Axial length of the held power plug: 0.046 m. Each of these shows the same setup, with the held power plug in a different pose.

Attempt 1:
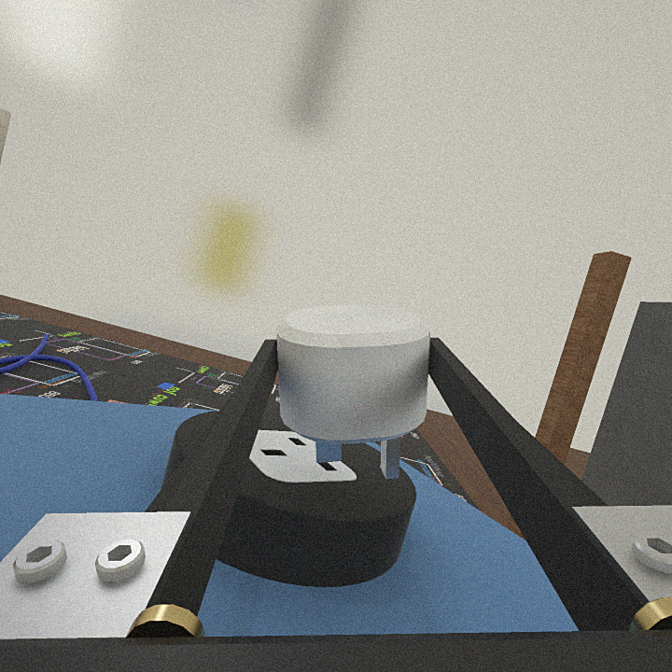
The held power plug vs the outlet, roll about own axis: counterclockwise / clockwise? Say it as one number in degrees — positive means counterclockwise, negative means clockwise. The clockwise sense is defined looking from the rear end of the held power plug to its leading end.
-26
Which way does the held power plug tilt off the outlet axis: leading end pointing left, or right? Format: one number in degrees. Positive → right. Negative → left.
15
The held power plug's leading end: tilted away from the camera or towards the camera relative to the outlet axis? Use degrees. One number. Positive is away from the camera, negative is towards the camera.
13
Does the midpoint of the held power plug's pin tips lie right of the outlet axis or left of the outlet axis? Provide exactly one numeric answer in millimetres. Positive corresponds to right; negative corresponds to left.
21
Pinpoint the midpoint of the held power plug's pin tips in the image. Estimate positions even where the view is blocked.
(351, 457)
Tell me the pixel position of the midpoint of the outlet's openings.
(290, 452)

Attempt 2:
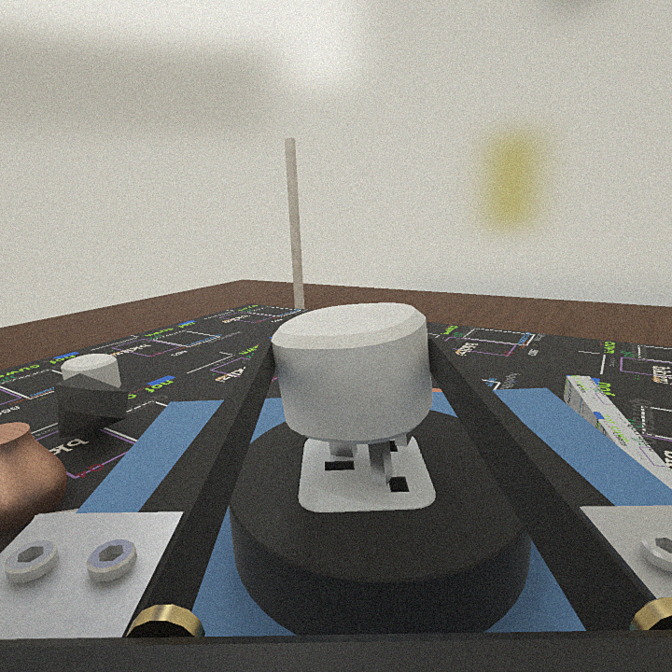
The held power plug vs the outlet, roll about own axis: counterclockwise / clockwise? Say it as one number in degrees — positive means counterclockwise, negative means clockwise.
-25
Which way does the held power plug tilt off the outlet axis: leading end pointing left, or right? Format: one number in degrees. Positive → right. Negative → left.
6
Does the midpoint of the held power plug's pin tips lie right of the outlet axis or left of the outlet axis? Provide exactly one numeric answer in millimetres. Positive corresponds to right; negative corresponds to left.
1
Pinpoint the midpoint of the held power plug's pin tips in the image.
(365, 456)
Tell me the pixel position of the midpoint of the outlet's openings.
(363, 464)

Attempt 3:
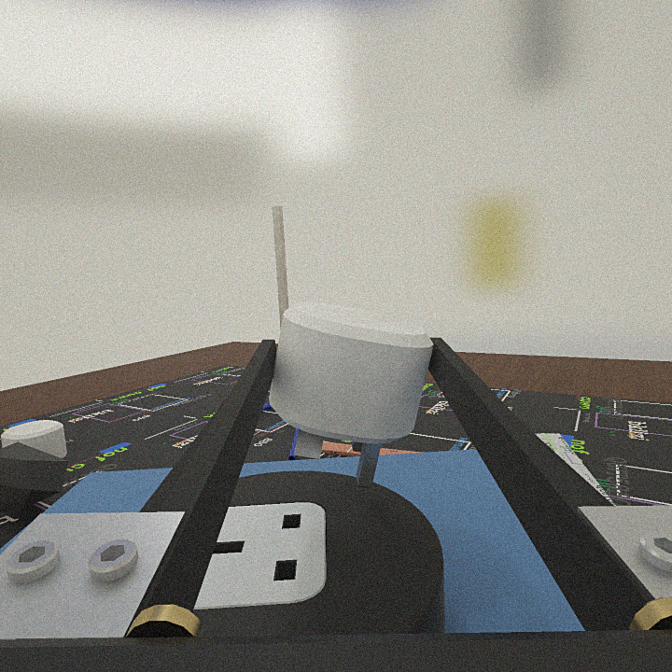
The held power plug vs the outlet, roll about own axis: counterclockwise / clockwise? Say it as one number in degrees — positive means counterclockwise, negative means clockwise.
0
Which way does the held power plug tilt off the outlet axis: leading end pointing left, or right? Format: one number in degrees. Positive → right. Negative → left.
-13
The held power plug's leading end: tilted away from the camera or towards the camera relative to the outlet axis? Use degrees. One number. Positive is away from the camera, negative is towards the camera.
5
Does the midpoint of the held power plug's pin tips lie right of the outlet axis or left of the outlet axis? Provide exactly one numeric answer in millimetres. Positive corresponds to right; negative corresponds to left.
24
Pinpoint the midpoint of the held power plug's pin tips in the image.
(330, 459)
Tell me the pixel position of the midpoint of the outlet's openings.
(254, 545)

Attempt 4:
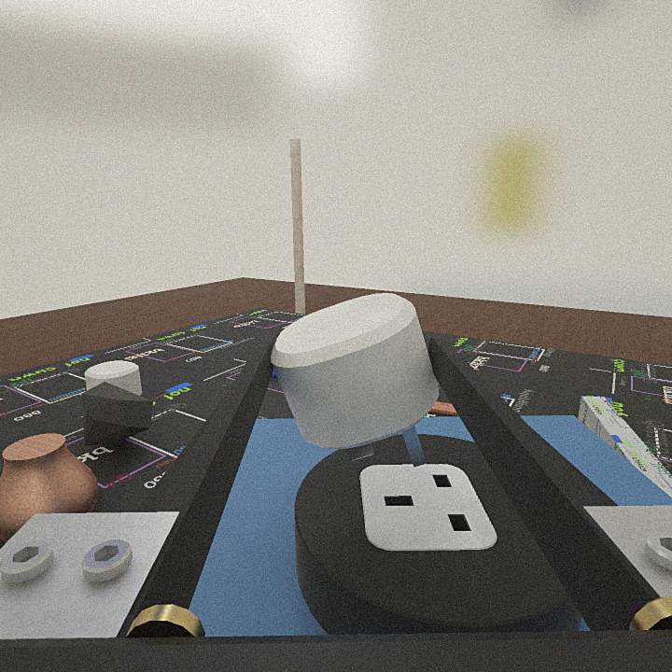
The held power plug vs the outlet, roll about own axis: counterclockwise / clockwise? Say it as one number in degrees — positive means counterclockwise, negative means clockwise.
0
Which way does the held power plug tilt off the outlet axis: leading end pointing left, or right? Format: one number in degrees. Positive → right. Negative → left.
17
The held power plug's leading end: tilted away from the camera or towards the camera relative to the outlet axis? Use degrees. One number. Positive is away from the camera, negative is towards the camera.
7
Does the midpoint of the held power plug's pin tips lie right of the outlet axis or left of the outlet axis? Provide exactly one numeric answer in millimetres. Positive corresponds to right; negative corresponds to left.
-13
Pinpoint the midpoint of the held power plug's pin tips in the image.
(383, 448)
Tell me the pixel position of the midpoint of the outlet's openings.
(421, 500)

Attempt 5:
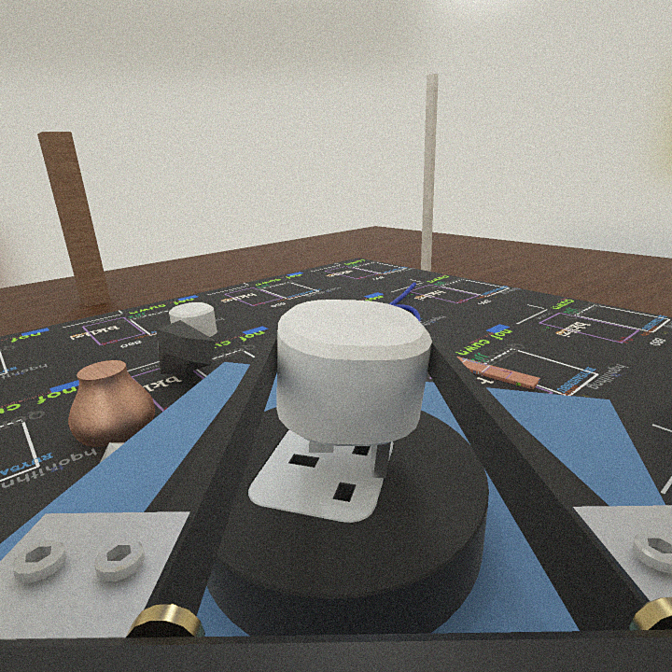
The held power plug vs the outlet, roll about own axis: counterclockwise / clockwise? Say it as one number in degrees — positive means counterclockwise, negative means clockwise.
22
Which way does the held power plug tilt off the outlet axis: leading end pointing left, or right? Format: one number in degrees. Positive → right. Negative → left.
-6
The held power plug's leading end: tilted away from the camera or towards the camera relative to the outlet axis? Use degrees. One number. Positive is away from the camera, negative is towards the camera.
2
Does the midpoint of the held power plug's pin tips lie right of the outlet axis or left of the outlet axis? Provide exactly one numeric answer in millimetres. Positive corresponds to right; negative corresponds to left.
6
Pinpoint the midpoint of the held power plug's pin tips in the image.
(343, 449)
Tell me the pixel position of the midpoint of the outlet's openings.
(325, 463)

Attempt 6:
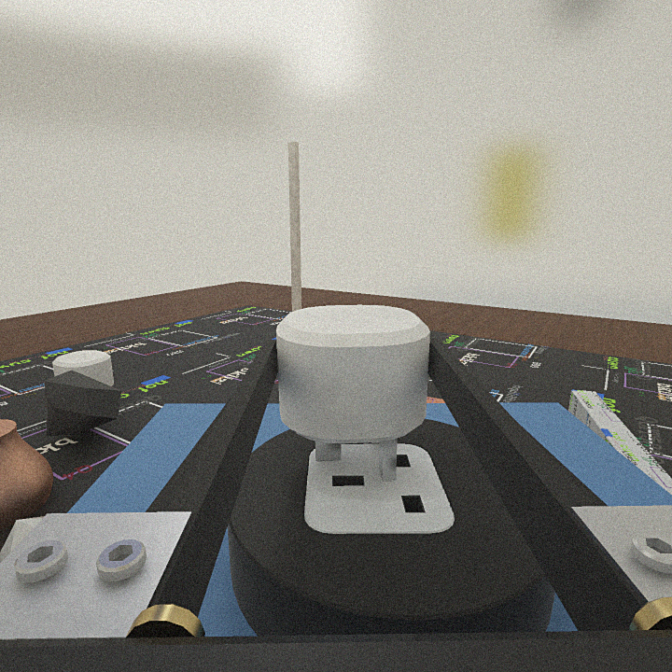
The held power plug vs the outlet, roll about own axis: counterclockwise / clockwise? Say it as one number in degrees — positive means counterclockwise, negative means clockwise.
3
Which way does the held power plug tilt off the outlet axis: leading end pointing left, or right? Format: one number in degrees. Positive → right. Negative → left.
0
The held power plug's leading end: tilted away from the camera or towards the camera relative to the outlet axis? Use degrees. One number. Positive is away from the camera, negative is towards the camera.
1
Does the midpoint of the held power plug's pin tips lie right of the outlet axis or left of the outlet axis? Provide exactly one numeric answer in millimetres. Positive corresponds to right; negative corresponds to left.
-7
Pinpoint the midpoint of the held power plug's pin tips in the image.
(351, 457)
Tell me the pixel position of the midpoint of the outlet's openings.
(373, 480)
